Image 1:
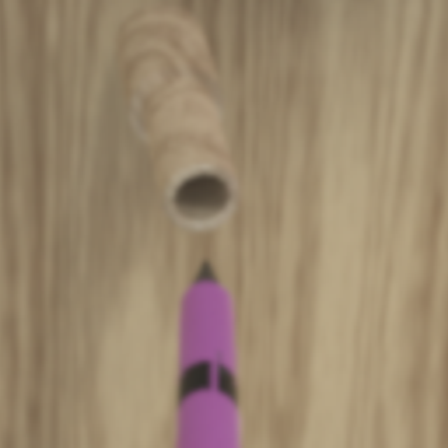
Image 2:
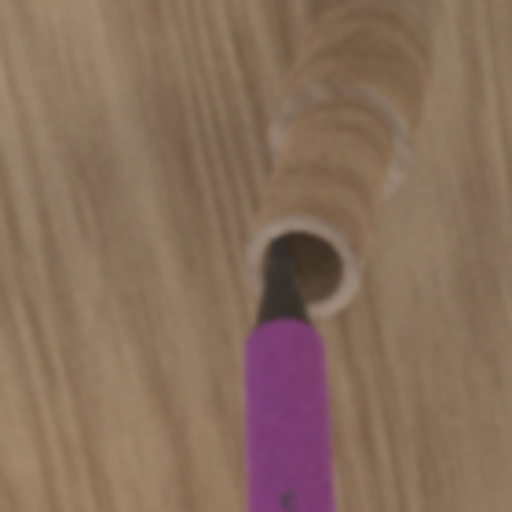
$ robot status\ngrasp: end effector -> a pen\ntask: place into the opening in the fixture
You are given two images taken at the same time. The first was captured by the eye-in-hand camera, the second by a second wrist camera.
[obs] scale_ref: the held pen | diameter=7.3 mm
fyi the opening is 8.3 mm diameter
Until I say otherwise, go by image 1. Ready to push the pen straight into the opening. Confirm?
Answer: No. Swing the pen's rear end 5.4 deg right and 14.8 deg to the far side, pivoting on its leading end. Shift the pen 0.18 cm right and 0.66 cm to the near side. Then guide it straight in.
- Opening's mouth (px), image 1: [201, 199]
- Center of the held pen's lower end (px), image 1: [205, 262]
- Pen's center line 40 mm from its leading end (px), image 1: [207, 396]
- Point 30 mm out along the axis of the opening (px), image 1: [237, 329]
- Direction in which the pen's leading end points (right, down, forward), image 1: [0.01, -0.14, 0.99]
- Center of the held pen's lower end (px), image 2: [279, 238]
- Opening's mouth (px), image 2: [301, 269]
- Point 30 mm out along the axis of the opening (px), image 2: [246, 446]
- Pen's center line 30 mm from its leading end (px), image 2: [290, 474]
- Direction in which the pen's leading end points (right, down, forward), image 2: [-0.04, -0.57, 0.82]
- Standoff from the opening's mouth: 0.60 cm
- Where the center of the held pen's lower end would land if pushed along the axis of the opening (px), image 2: [289, 207]
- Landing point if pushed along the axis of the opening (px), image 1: [199, 238]
